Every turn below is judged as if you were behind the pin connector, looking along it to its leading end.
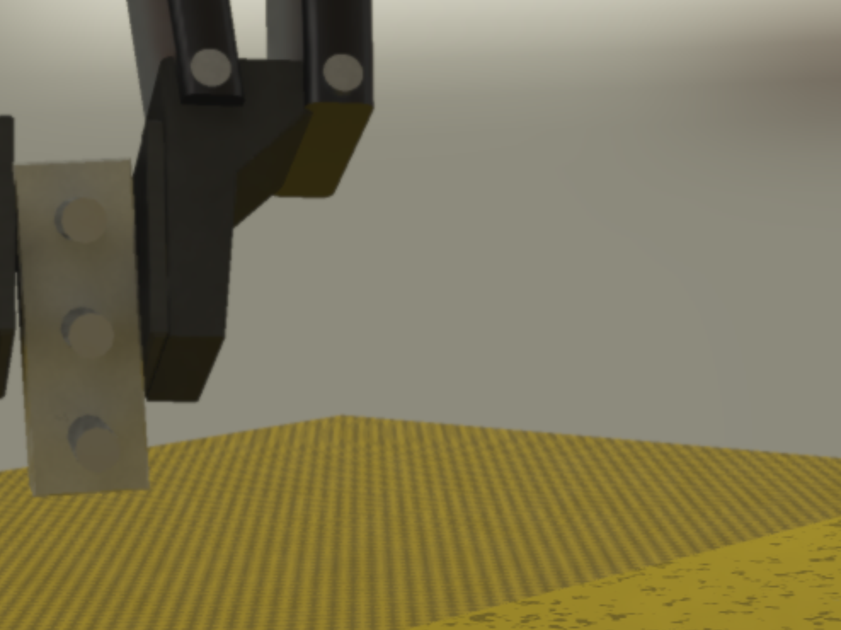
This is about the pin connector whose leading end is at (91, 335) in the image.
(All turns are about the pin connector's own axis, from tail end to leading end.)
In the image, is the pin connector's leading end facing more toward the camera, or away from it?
toward

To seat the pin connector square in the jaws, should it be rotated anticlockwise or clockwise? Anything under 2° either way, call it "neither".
anticlockwise
